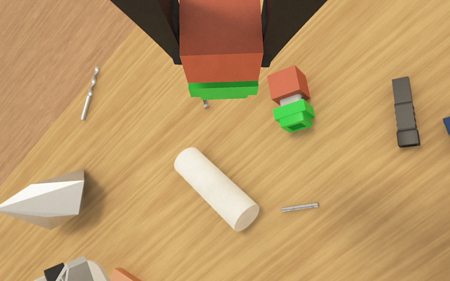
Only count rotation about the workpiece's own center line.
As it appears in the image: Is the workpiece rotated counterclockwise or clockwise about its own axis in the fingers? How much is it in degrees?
Counterclockwise, 4°
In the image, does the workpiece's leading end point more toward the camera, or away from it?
Away
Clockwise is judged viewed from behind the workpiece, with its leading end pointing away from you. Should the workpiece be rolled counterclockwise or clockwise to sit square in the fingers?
Clockwise
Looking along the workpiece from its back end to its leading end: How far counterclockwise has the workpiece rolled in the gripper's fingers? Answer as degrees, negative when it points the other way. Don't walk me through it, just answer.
4
